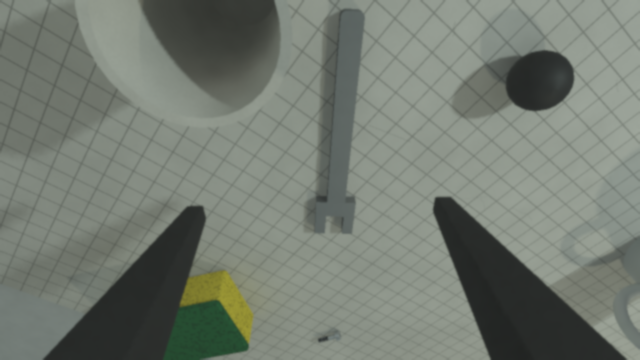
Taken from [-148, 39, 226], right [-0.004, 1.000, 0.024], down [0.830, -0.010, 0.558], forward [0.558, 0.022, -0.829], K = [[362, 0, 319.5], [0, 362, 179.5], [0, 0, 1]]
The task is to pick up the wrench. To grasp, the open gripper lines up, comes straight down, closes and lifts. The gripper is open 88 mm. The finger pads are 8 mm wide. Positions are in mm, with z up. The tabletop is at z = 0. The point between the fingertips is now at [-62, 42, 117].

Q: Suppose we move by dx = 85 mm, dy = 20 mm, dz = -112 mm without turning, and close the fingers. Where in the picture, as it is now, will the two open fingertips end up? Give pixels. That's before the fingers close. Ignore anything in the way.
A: [285, 206] and [399, 202]

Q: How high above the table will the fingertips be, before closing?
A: 5 mm

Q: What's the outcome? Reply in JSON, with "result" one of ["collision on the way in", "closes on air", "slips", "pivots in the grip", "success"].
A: {"result": "success"}
